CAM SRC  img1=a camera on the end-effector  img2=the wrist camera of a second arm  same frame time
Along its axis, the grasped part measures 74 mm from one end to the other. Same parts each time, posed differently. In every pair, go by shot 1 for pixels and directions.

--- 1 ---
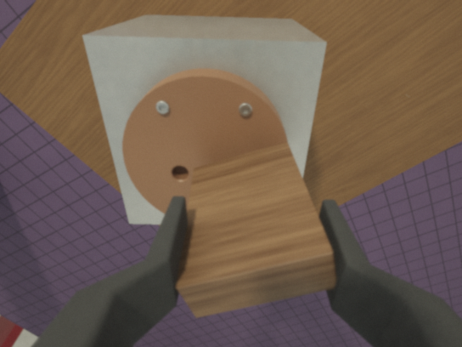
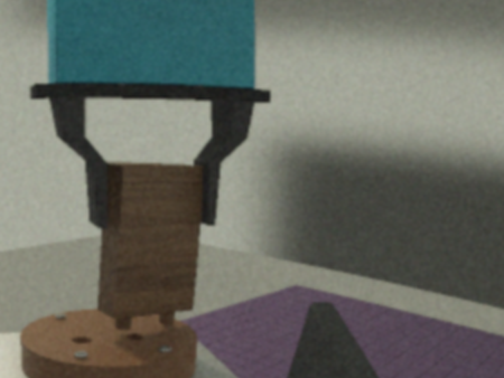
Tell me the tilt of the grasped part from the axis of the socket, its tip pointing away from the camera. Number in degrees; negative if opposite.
0

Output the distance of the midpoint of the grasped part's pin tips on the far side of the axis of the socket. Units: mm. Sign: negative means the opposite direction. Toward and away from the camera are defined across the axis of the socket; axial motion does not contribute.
-10

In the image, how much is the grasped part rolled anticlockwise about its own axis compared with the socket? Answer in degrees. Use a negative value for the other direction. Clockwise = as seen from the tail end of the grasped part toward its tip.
18

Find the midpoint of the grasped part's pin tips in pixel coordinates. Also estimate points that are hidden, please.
[243, 161]

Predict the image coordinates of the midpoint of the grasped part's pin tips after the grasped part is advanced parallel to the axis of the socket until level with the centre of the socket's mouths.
[243, 159]

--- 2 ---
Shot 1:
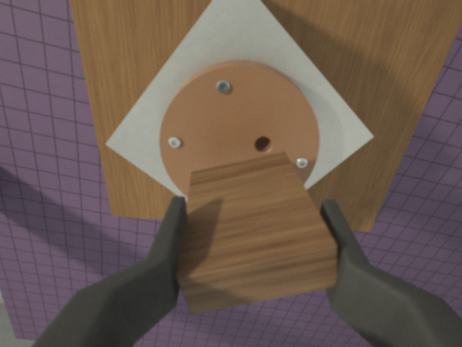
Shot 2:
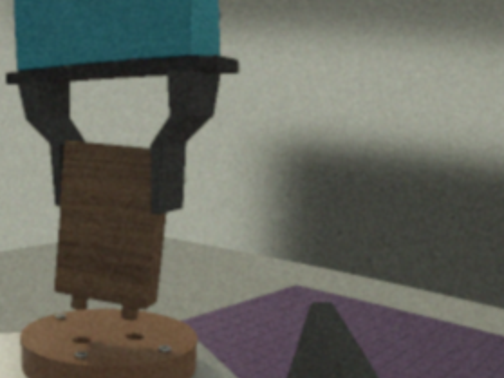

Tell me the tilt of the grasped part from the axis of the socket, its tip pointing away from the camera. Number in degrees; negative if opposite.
4

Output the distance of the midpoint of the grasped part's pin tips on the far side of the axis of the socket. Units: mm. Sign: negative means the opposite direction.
-1

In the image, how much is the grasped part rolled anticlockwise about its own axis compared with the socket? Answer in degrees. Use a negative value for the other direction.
-35

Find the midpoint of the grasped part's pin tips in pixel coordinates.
[240, 169]

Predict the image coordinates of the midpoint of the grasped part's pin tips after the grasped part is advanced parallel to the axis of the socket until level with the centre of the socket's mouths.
[239, 159]
